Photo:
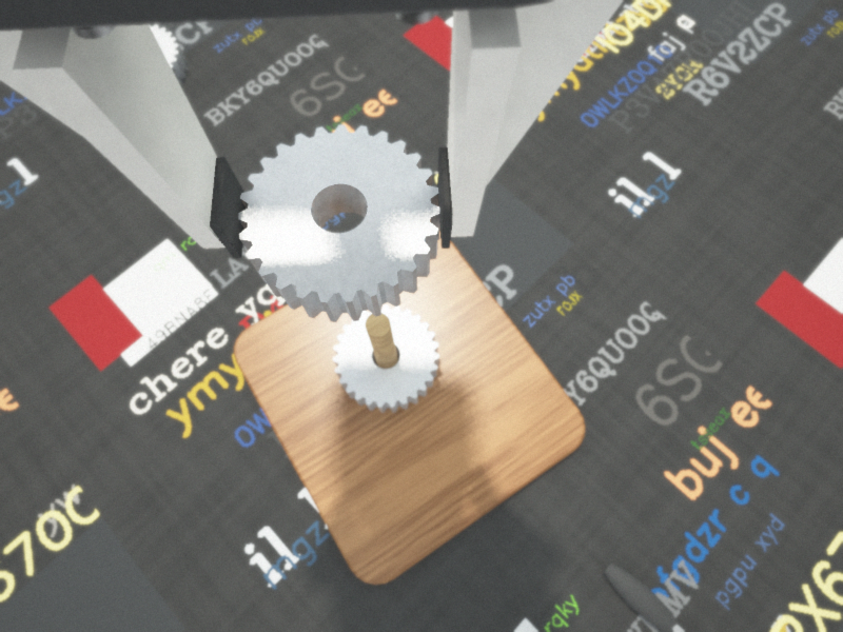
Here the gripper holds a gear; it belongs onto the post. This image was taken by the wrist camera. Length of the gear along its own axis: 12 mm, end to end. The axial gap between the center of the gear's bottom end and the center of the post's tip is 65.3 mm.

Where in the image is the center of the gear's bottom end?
(346, 234)
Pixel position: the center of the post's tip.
(377, 324)
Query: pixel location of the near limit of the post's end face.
(381, 336)
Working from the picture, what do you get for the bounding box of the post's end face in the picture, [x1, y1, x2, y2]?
[364, 311, 390, 336]
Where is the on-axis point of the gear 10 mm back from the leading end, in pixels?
(340, 212)
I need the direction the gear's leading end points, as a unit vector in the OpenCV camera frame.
[0.01, 0.34, 0.94]
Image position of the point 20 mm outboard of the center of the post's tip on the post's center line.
(371, 303)
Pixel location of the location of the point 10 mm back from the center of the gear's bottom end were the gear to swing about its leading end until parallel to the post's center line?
(340, 212)
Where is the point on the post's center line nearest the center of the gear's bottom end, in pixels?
(352, 232)
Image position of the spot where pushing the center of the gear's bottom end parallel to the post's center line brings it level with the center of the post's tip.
(373, 326)
